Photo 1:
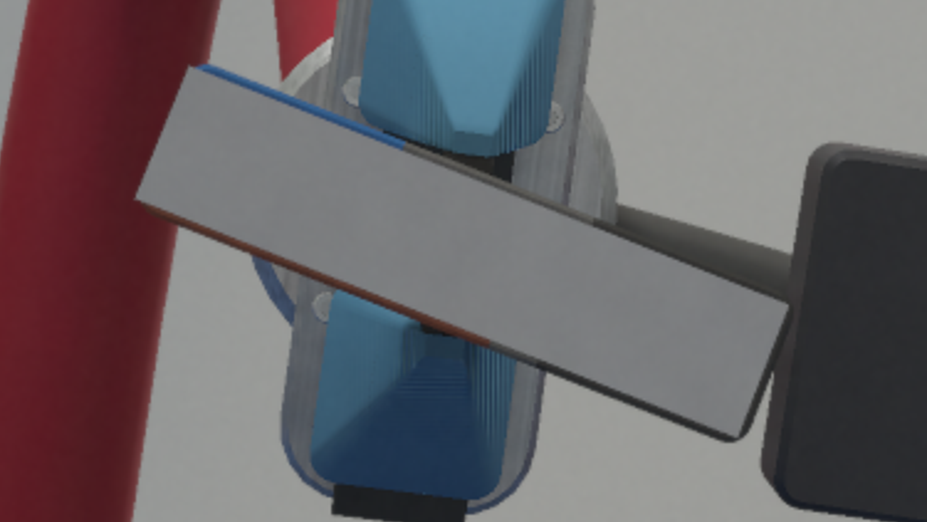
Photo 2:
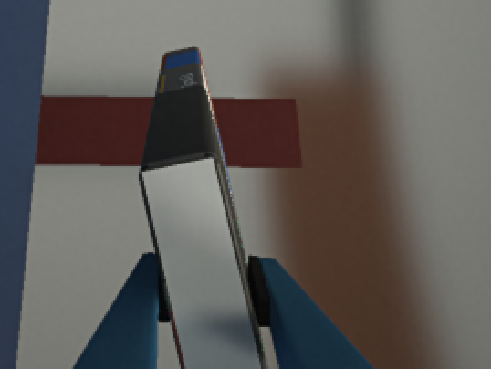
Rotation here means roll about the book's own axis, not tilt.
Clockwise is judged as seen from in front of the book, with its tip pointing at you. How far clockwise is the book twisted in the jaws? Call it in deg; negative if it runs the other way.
+14.1

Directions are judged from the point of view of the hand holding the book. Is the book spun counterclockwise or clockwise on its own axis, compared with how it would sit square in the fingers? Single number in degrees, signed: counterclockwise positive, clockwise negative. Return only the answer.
+14.1

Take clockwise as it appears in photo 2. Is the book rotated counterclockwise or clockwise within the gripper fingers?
Counterclockwise

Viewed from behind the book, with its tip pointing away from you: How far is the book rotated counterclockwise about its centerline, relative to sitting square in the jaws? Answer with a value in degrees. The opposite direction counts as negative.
+14.1
